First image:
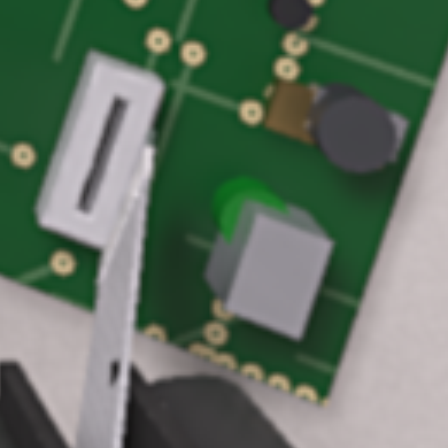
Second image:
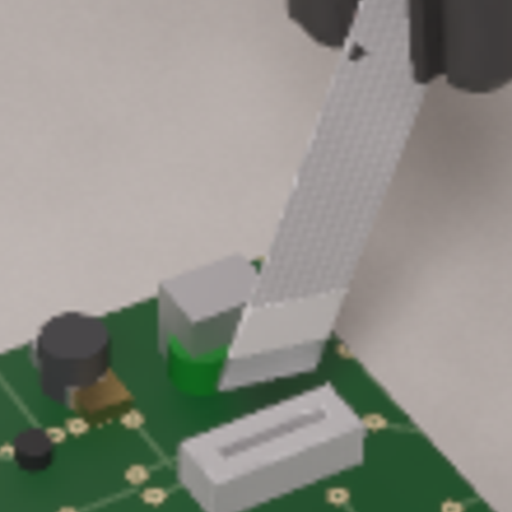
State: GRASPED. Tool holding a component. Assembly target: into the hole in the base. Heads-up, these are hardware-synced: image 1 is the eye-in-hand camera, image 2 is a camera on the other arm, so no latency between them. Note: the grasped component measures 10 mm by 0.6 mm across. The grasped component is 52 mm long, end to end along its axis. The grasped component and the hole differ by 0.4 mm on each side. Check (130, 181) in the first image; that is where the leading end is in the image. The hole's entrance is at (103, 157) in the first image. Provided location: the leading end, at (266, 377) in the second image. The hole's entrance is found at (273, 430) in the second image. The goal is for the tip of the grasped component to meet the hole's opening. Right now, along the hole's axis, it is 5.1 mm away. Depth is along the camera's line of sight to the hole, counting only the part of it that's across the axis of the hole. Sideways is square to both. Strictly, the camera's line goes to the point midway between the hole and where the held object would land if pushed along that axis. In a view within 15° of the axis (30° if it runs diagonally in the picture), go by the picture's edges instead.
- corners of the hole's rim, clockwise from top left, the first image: (115, 97), (129, 102), (90, 216), (76, 211)
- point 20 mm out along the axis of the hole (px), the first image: (139, 229)
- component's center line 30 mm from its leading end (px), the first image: (107, 358)
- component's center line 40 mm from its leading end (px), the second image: (400, 30)
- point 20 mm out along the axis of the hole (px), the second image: (282, 259)
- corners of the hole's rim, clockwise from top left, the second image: (217, 446), (320, 405), (328, 414), (225, 455)
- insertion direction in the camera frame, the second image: [-0.04, 0.72, 0.69]
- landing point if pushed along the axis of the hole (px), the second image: (264, 419)
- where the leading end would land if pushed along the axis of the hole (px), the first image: (121, 164)

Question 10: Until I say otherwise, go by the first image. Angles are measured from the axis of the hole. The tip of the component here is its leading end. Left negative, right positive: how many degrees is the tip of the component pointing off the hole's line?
13°

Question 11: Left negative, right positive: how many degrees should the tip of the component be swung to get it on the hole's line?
-13°

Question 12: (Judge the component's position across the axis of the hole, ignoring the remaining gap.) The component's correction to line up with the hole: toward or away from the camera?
Toward

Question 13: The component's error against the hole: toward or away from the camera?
Away

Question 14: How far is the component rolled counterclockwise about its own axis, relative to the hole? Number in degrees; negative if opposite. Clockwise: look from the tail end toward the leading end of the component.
-1

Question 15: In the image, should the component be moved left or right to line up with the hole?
Left

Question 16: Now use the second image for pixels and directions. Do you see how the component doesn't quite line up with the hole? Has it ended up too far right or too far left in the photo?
It's ended up too far left.

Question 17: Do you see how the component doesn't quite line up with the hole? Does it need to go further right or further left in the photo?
It needs to go further right.
